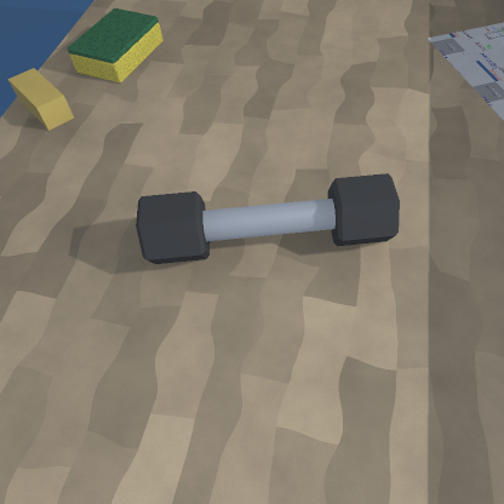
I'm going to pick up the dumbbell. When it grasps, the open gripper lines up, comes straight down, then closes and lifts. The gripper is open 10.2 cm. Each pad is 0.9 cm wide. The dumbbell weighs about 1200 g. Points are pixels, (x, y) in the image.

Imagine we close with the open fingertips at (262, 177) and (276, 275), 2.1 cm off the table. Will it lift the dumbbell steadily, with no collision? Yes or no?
Yes
